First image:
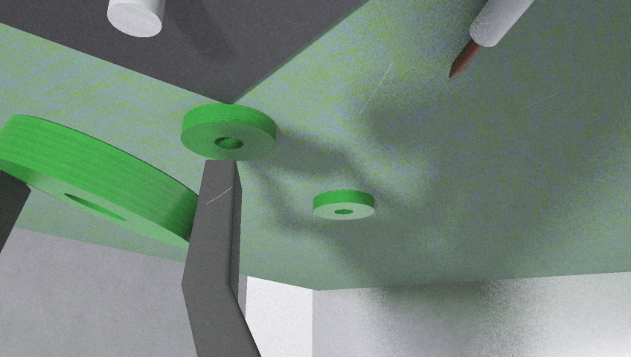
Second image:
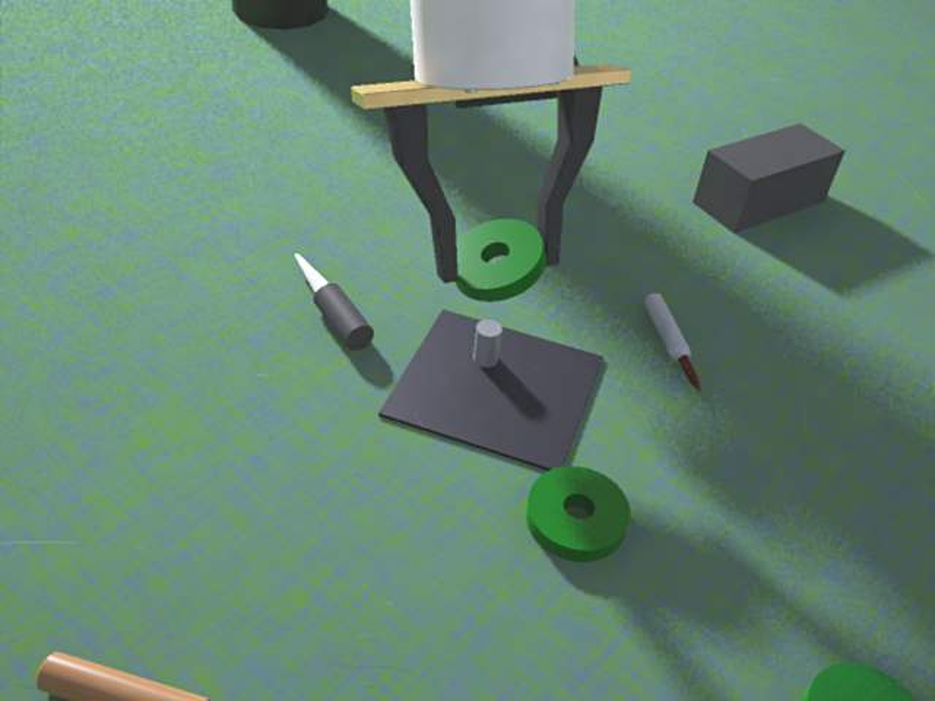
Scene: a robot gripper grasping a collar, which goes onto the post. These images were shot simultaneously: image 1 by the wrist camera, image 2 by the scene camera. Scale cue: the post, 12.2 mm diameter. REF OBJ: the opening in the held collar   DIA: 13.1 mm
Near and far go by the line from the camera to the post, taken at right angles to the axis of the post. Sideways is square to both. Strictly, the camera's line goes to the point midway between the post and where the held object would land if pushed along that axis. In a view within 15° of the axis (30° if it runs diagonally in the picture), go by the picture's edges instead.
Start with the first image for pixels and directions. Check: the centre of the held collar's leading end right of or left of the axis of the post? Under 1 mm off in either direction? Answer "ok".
right
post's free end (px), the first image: [134, 20]
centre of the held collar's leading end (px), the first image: [116, 170]
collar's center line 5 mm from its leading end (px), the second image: [497, 258]
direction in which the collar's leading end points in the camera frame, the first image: [0.35, -0.88, 0.32]
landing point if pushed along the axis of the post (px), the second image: [492, 329]
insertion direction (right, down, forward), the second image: [-0.08, 0.73, 0.68]
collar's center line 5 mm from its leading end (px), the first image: [105, 191]
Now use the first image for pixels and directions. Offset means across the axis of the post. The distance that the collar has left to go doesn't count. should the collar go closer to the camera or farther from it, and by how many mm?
closer to the camera, 1.0 mm
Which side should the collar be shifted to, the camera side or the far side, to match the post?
The camera side, 1.0 mm.
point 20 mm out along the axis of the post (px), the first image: [122, 94]
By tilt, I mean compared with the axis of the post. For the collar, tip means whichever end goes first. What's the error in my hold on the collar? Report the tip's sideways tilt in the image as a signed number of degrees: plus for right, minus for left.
18°
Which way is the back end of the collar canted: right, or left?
It's canted left.
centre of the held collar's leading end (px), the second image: [499, 266]
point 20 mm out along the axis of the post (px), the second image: [493, 295]
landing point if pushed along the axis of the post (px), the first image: [140, 25]
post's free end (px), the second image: [489, 327]
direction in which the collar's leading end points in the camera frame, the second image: [0.25, 0.62, 0.75]
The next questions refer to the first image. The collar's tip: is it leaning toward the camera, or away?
toward
